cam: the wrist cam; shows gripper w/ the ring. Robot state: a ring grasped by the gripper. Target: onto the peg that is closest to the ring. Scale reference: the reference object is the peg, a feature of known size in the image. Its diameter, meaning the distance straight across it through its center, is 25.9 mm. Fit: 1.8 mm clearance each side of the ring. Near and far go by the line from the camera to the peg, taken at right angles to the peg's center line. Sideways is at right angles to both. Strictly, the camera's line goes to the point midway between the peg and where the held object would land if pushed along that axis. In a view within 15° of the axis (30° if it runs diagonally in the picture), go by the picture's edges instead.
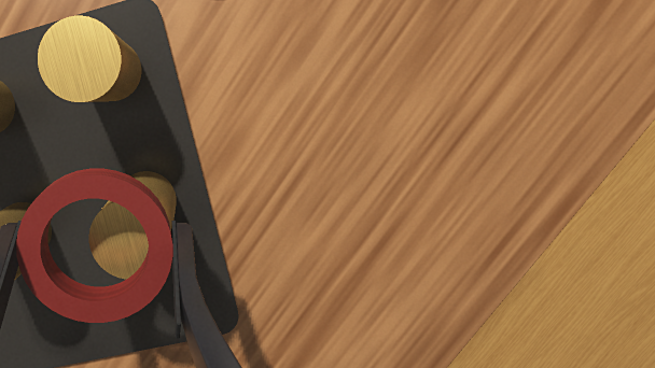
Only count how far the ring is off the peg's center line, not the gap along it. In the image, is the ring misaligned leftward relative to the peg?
Yes
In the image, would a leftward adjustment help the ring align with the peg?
No
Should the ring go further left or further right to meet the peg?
right
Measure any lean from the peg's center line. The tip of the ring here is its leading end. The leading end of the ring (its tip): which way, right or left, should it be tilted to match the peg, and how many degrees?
Right, 6°
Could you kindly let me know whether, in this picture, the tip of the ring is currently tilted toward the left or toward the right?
The tip is tilted toward the left.
